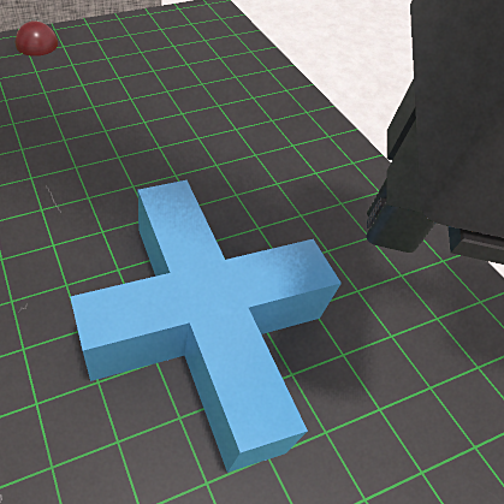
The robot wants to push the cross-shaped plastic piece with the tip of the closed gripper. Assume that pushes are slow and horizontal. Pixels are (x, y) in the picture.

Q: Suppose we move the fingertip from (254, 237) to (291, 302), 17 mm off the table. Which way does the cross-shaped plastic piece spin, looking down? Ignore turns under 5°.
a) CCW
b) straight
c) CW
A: c
